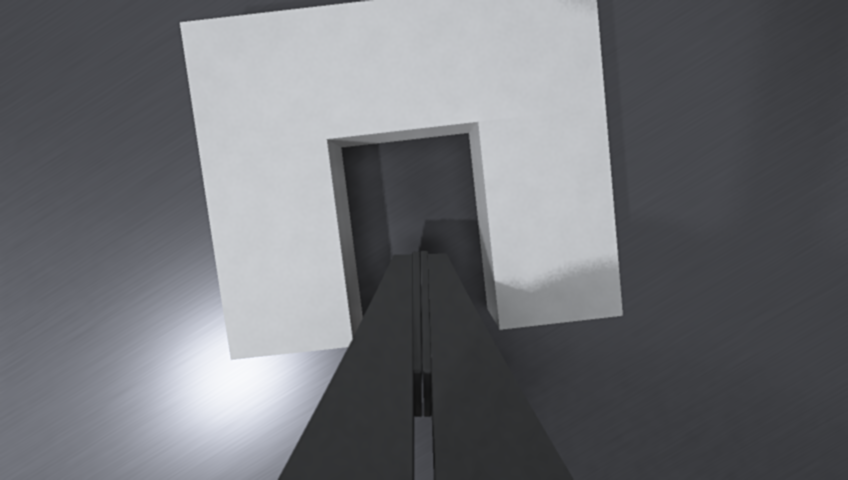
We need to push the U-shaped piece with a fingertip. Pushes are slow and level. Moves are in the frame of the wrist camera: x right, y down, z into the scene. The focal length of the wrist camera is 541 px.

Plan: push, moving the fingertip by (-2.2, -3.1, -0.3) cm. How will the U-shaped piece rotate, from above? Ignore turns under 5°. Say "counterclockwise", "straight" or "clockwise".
clockwise

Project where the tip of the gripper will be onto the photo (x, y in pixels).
(315, 127)

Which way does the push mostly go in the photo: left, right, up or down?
up

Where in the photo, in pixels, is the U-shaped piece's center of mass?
(406, 156)

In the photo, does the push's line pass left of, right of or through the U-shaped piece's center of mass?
Left of it
